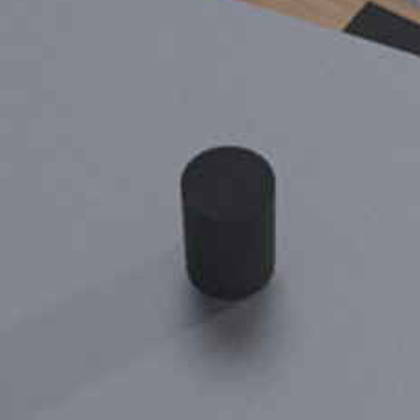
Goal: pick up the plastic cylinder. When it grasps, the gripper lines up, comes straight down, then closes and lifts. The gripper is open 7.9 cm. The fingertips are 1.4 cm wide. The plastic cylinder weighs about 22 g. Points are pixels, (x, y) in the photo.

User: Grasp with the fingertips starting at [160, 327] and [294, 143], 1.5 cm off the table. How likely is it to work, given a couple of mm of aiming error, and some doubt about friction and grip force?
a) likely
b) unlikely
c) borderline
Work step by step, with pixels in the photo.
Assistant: Way in: clear.
The fingers overlap it by 2.5 cm from their tips.
Width at the pads: 2.7 cm
Once gripped, the pads press on it head-on.
Weight: about 22 g
Center of mass: [229, 224], 0.0 cm horizontally from the middle of where it's gripped
The pads can hold that.
Answer: a
